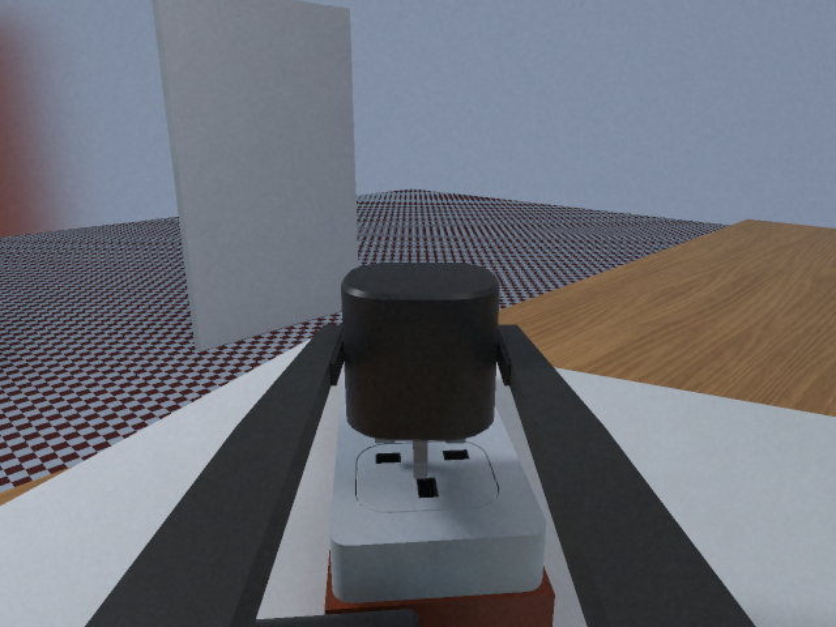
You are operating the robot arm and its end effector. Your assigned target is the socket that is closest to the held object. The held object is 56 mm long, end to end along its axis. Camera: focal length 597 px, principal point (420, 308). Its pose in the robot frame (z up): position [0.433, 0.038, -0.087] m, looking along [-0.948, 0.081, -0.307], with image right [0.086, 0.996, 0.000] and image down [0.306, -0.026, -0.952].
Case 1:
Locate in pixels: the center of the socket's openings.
(424, 473)

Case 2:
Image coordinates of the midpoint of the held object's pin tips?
(420, 457)

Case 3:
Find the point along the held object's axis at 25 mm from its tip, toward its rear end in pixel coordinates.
(420, 380)

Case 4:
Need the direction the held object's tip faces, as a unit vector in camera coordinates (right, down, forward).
[0.00, 0.95, 0.31]

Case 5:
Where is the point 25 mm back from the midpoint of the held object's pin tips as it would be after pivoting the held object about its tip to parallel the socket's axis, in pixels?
(420, 380)

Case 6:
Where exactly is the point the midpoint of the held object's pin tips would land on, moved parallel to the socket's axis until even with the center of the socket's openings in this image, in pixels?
(420, 478)

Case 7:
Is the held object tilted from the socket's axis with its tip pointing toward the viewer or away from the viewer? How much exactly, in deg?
0°

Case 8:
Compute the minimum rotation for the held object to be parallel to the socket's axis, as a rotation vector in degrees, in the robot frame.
[0, 0, 0]

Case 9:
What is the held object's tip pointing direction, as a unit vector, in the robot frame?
[0.00, 0.00, -1.00]

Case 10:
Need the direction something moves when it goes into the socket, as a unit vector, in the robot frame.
[0.00, 0.00, -1.00]

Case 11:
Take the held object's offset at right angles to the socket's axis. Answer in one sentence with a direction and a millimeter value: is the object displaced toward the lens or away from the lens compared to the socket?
It is displaced 3.1 mm toward the lens.

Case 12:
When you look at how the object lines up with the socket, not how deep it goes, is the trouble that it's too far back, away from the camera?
No

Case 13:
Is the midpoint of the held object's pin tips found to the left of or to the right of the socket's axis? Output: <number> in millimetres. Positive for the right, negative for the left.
-1.4

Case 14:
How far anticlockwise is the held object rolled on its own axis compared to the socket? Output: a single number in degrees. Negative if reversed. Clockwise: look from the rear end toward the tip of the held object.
-5

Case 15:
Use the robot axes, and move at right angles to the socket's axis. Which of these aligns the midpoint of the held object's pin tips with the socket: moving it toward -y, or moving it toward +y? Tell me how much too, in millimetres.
1.7 mm +y
